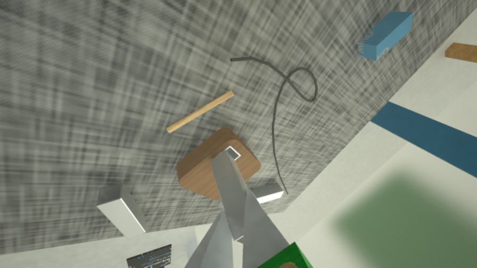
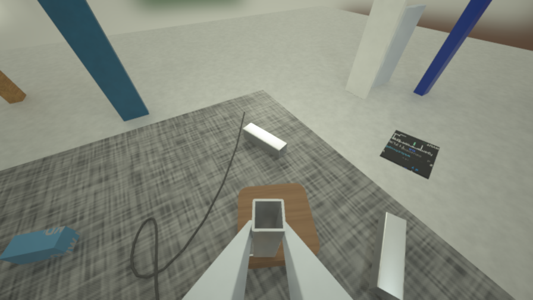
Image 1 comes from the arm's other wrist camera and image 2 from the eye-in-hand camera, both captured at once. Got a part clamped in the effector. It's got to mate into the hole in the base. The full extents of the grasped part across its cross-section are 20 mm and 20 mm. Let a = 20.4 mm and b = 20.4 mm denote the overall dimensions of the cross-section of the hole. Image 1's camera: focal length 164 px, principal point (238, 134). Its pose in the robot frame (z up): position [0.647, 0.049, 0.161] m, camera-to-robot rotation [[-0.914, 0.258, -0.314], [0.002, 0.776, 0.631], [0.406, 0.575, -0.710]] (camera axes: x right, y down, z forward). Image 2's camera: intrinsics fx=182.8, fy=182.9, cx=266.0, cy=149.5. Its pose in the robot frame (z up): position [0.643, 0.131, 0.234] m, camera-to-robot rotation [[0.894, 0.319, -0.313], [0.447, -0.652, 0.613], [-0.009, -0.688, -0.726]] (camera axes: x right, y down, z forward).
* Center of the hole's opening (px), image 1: (227, 157)
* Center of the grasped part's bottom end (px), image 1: (222, 160)
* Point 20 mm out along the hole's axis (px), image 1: (234, 171)
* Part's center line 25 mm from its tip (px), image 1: (229, 179)
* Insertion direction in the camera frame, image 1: [-0.41, -0.58, 0.71]
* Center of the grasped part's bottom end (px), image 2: (264, 244)
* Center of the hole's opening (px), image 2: (258, 241)
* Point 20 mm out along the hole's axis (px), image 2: (257, 234)
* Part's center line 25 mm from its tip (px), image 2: (265, 237)
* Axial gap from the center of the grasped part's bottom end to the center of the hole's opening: 3 mm
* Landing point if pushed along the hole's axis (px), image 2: (264, 245)
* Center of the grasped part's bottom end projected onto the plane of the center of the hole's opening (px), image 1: (221, 158)

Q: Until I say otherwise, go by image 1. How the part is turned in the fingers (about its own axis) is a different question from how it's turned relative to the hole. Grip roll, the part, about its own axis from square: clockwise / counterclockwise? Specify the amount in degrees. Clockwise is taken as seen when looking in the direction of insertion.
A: Counterclockwise, 1 deg

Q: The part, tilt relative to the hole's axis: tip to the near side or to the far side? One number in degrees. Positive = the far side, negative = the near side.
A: 3

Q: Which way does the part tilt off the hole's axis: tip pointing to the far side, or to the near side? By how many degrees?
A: Far side, 3 deg

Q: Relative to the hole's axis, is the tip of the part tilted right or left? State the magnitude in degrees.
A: Right, 4 deg

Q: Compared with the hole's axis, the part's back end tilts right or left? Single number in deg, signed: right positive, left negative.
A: -4

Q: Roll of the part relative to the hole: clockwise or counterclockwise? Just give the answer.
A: Clockwise

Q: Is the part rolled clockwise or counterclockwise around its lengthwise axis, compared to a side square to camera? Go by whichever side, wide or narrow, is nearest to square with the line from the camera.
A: Counterclockwise

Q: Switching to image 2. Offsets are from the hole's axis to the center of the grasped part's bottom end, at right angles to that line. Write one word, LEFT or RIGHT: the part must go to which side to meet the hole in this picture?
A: LEFT

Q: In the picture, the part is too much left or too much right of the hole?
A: Too much right

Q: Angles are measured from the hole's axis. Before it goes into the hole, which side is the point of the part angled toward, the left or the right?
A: It's angled toward the left.

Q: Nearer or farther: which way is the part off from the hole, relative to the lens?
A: Nearer

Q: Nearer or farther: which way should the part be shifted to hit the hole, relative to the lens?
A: Farther
